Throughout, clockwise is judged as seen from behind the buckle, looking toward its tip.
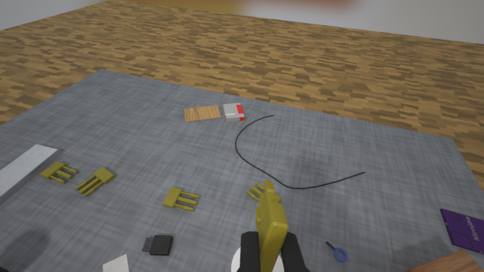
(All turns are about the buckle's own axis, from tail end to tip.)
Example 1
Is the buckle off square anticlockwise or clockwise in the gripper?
Clockwise
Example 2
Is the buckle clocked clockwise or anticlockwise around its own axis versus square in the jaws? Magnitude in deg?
Clockwise, 15°
